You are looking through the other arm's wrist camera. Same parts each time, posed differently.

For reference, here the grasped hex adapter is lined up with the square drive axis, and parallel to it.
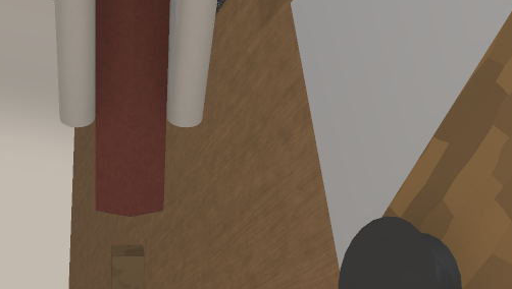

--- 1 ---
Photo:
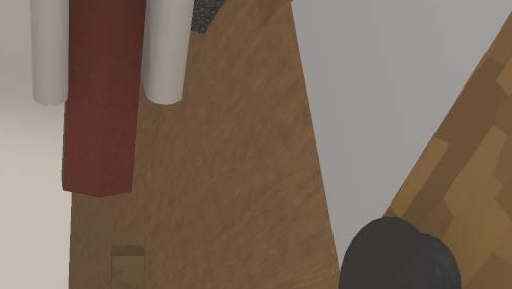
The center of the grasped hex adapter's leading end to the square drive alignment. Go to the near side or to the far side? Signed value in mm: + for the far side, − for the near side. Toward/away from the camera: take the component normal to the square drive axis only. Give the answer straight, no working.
0
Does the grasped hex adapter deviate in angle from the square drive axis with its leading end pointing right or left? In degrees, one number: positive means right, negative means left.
-3
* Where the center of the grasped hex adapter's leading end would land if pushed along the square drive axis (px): (95, 249)
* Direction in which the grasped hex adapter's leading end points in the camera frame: [-0.06, 0.96, 0.29]

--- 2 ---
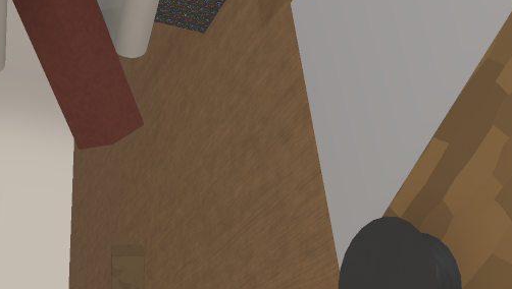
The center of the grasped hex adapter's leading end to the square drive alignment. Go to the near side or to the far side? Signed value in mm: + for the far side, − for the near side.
0
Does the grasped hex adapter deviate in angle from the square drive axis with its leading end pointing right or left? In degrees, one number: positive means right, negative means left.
21
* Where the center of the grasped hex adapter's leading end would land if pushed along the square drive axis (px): (109, 249)
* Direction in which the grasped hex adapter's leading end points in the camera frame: [0.37, 0.84, 0.40]
